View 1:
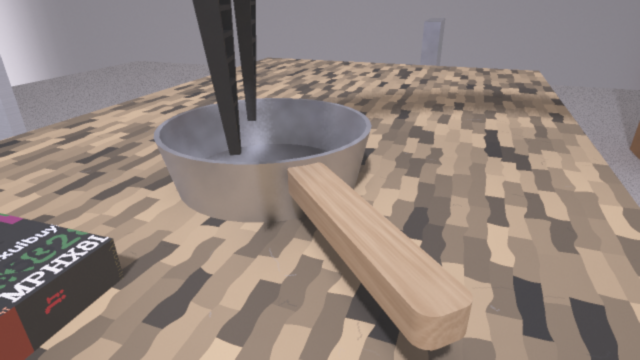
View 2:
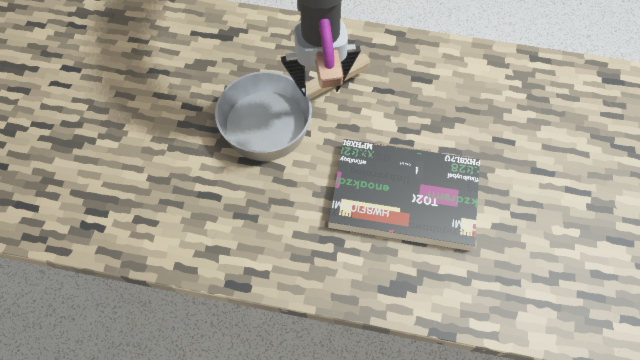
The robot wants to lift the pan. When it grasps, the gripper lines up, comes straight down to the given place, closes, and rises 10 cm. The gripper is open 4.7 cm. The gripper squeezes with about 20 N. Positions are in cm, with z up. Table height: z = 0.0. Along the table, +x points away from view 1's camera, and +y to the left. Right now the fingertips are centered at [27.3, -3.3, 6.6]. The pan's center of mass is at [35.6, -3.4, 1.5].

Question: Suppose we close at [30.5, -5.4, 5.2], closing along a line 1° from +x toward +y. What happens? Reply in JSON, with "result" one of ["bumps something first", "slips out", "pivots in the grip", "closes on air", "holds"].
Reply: {"result": "closes on air"}
